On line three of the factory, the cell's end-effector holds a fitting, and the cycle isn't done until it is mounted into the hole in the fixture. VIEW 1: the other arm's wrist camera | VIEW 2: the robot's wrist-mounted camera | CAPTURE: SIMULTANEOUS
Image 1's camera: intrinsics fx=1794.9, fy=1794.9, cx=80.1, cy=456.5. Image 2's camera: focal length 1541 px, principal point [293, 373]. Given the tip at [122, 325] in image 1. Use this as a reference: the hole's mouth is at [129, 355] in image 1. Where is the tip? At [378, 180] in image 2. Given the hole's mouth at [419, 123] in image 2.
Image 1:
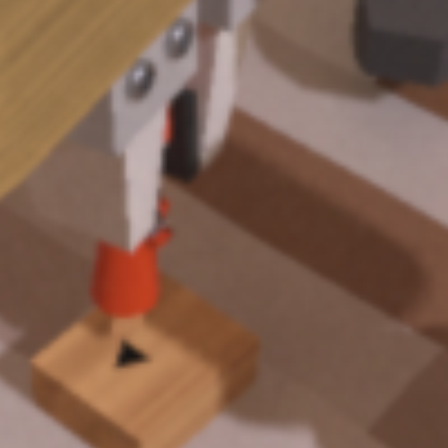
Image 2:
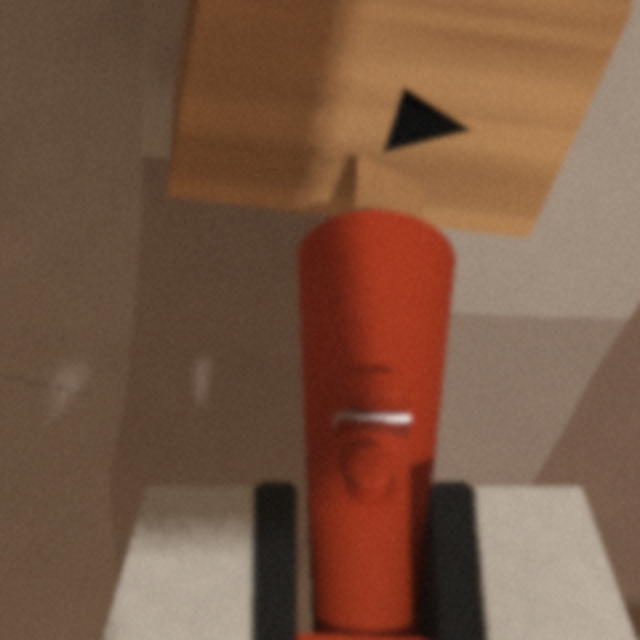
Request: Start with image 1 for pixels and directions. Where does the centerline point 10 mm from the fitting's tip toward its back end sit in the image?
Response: [125, 275]

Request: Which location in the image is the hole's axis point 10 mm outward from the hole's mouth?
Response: [130, 308]

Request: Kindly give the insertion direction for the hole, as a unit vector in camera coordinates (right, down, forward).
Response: [0.01, 0.59, 0.80]

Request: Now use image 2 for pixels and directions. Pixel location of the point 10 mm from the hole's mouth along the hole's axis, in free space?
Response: [427, 244]

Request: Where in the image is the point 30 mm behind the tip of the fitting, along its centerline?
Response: [365, 601]

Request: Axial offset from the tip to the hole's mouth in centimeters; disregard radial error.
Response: 0.23 cm

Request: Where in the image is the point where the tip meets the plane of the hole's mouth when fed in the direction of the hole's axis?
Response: [377, 154]

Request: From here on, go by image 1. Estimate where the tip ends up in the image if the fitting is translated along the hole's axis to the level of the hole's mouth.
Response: [122, 336]

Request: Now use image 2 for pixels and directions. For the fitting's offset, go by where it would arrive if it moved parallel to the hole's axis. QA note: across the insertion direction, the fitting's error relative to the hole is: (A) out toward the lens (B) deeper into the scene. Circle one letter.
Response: B

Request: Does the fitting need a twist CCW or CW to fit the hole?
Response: It needs a 10° twist CW.

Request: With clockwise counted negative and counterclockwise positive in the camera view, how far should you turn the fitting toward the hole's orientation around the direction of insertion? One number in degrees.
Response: -10°

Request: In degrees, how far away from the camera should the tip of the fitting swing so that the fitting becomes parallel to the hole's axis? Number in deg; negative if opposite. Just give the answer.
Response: 0

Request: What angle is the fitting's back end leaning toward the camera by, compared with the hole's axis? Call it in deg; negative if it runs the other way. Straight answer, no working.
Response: 0

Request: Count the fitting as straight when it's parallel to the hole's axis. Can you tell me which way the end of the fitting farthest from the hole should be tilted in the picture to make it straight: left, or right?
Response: Right

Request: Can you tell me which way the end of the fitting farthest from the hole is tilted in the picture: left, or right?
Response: Left

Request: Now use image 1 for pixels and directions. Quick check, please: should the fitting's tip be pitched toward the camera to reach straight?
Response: No

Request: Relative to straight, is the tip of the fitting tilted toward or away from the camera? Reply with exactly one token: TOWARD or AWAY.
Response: TOWARD

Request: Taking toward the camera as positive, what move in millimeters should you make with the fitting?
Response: 3.6 mm

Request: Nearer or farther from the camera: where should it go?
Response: nearer
